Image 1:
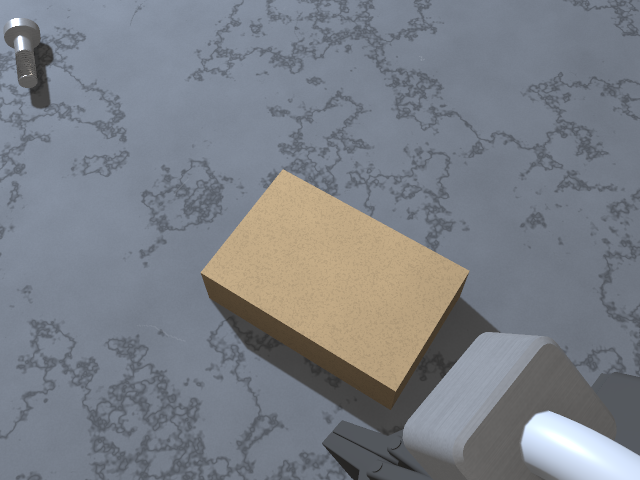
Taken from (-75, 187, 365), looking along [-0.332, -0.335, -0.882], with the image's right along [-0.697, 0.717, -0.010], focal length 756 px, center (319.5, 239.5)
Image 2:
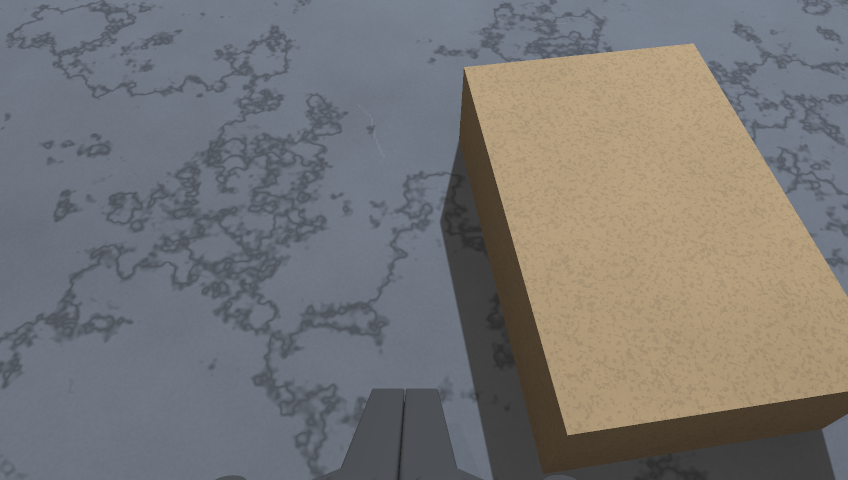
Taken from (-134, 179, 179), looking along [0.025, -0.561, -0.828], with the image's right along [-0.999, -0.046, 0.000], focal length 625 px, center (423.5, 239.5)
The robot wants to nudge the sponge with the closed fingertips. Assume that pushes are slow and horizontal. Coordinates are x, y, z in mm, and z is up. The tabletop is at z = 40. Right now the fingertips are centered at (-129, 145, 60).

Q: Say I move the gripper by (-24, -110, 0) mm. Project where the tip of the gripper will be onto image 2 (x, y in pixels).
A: (514, 59)

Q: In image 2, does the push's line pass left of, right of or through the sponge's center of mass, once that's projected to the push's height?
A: Left of it

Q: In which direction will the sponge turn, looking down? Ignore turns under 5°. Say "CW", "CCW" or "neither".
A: CW

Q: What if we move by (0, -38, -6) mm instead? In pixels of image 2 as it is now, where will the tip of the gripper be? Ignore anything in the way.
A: (416, 282)
